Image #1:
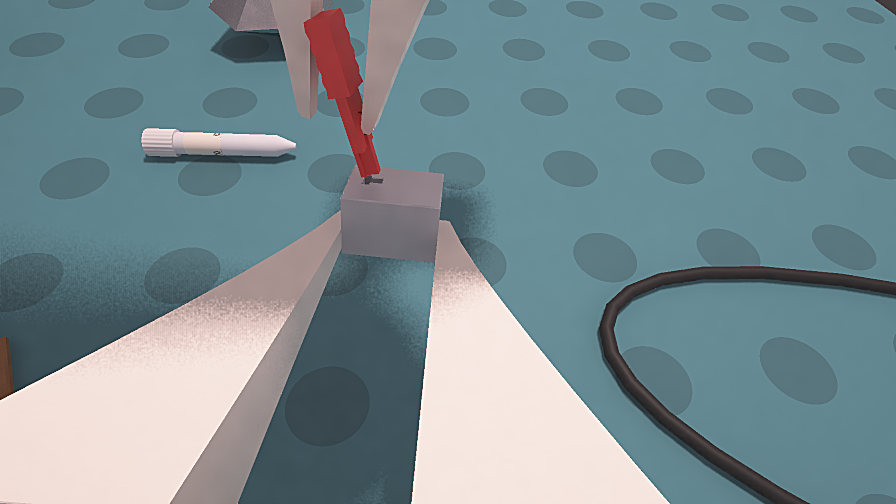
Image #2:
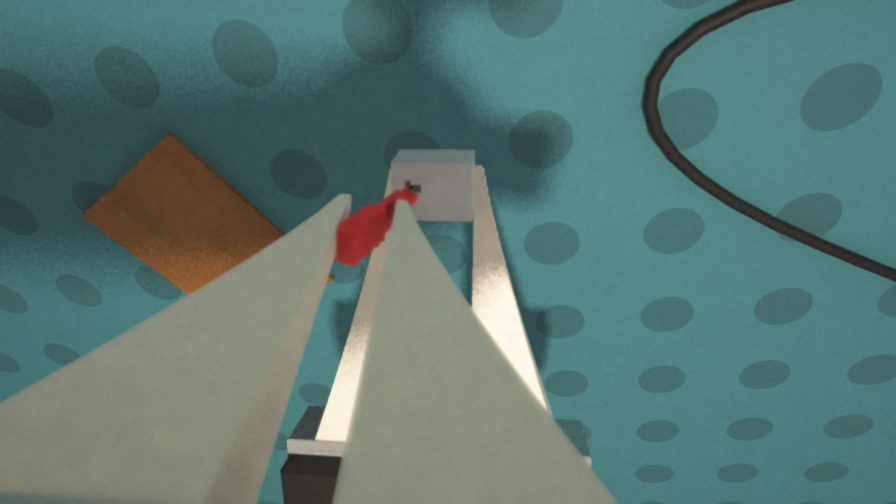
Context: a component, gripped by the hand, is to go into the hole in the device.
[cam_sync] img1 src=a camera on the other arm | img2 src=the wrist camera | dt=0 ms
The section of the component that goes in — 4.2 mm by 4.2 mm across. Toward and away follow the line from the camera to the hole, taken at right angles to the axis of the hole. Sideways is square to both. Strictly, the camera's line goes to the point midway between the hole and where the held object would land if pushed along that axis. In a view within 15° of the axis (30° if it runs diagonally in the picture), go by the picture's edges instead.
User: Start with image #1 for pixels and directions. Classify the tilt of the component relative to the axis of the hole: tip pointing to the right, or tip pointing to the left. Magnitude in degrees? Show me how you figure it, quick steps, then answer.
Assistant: Tip at (372, 172)
30 mm back along its center line: (332, 45)
If it were straight, that would be at (373, 43)
The difference has a component of 41.6 px to the left
At about 4.92 px/mm, that's 41.6 / 4.92 = 8.5 mm
Its tail end leans asin(8.5 / 30) = 16° that way, so its tip points to the right
Final answer: Right, 16°
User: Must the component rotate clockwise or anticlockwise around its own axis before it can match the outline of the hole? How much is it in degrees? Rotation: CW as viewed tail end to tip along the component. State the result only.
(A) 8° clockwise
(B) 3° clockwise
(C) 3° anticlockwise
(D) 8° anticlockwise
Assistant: D
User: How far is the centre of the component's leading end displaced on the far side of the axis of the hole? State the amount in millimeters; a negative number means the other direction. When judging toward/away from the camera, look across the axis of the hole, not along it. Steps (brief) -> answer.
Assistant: Image #1: tip at (372, 172), hole at (373, 180)
Image #2: tip at (411, 195), hole at (412, 189)
Let g be the gap along the axis, d the offset away from image #1's camera, and s the offset to the right in image #1
s ≈ -0.3 mm
In image #1 it looks 1.7 mm out along the axis: 0.88 g + 0.48 d = 1.7
In image #2 it looks 1.8 mm out along the axis: 0.35 g - 0.76 d - 0.54 s = 1.8
Solving: g = 2.5 mm, d = -1.0 mm
Final answer: -1.0
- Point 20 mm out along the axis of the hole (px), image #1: (374, 100)
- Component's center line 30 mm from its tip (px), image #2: (357, 237)
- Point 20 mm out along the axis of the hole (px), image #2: (400, 213)
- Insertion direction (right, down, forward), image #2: [0.09, -0.43, 0.90]
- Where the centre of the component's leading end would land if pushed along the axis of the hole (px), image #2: (412, 192)
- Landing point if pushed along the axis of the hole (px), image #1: (371, 182)
